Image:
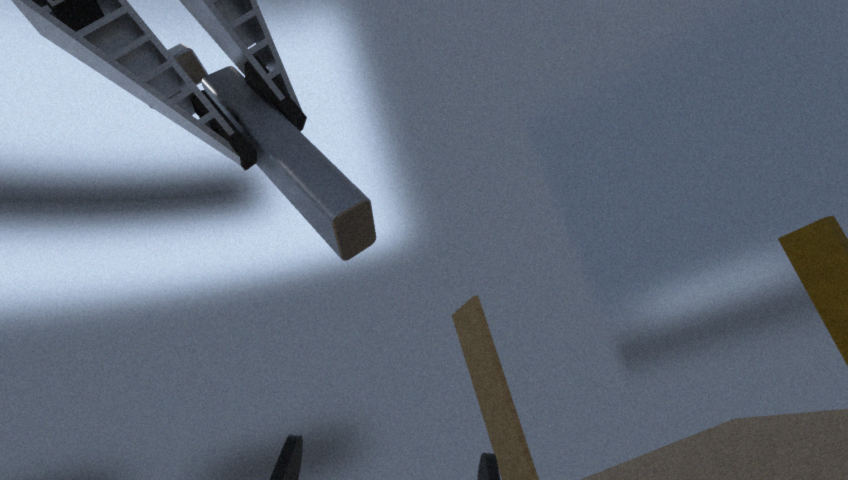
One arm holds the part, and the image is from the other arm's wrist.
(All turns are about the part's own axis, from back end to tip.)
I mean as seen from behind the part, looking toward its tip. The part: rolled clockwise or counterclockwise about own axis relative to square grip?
Counterclockwise
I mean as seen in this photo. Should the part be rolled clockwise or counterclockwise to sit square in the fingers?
Counterclockwise
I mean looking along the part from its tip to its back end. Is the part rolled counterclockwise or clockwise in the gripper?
Clockwise
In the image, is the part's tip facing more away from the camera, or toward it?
Toward
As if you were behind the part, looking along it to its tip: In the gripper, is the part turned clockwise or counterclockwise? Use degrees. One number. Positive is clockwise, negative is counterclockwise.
-6.9
